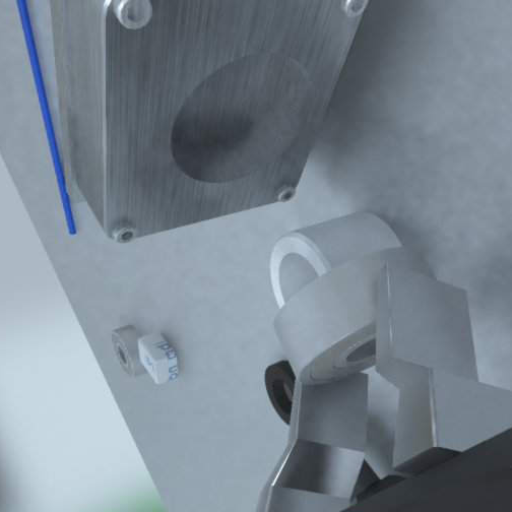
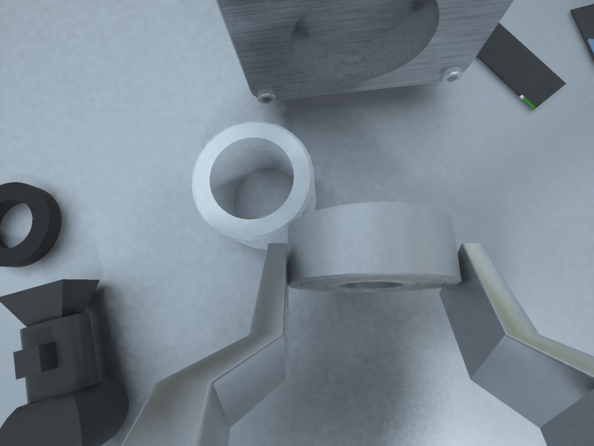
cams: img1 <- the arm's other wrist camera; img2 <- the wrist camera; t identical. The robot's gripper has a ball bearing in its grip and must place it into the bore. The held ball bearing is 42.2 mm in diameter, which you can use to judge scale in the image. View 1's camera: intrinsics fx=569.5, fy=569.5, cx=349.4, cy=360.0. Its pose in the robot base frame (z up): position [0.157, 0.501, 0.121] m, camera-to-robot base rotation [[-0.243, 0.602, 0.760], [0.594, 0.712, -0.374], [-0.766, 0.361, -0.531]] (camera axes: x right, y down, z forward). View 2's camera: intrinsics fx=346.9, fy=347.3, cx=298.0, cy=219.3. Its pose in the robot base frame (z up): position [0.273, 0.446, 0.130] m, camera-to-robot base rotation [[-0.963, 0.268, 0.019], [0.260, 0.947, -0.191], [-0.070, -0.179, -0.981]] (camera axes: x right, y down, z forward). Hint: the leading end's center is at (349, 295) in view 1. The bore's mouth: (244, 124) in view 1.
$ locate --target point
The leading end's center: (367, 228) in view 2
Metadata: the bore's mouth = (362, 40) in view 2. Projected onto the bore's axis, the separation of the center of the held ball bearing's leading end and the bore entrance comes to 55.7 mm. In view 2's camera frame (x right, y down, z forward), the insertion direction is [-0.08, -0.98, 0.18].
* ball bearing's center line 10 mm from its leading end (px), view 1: (366, 329)
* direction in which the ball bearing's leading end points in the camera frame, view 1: [-0.42, -0.88, 0.23]
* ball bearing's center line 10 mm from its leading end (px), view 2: (369, 266)
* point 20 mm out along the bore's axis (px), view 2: (370, 103)
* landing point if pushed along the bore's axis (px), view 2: (344, 43)
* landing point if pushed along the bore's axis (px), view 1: (241, 139)
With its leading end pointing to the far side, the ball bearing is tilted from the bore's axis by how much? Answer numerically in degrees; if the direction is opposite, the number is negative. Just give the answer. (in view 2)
7
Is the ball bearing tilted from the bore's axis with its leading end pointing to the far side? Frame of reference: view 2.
yes
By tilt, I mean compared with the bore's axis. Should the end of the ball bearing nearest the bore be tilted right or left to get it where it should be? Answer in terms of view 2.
left
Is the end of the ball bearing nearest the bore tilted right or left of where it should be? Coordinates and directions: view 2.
right
